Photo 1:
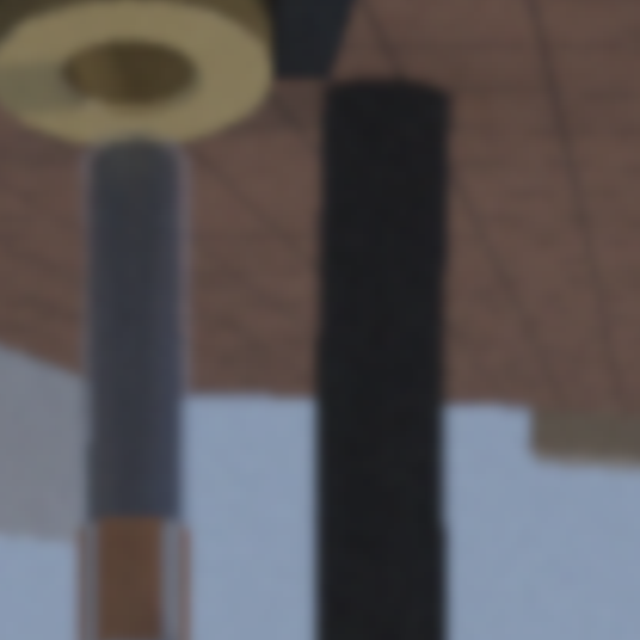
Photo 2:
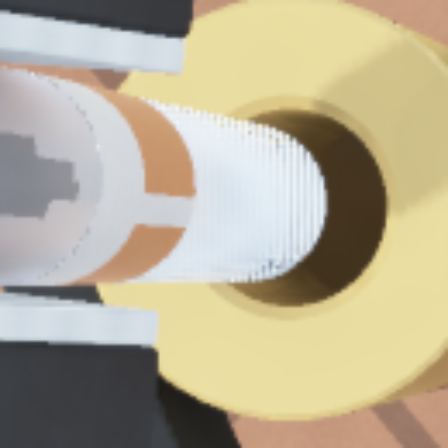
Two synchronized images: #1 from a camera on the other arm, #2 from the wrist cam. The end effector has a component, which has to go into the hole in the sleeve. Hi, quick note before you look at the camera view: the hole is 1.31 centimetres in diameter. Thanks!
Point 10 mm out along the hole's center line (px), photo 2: [257, 204]
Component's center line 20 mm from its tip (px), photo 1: [134, 336]
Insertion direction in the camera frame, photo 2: [0.19, 0.05, 0.98]
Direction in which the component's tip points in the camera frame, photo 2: [0.19, 0.05, 0.98]
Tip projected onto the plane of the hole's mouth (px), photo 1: [135, 81]
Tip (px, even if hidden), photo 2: [251, 203]
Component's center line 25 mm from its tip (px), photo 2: [163, 194]
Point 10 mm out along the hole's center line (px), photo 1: [128, 165]
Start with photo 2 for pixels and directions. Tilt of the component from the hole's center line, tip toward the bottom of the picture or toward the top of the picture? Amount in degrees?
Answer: 0 degrees
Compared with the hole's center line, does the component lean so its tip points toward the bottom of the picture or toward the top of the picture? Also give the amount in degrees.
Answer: 0 degrees
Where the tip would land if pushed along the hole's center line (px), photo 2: [275, 205]
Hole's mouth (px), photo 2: [287, 207]
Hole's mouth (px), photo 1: [128, 79]
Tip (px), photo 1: [135, 151]
